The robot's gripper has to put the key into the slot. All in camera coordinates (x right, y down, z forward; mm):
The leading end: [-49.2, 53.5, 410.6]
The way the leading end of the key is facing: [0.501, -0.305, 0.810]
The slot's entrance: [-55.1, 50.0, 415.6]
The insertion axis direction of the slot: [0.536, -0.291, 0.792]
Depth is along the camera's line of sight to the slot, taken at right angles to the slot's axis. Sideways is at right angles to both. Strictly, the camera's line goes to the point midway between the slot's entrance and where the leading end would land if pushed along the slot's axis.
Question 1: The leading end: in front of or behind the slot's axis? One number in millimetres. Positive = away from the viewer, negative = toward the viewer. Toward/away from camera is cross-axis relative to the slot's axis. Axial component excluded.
-5.4
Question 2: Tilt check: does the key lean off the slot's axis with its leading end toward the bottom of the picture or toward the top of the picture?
up
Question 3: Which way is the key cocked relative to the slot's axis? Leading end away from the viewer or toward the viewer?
away
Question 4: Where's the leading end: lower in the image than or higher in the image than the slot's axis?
lower
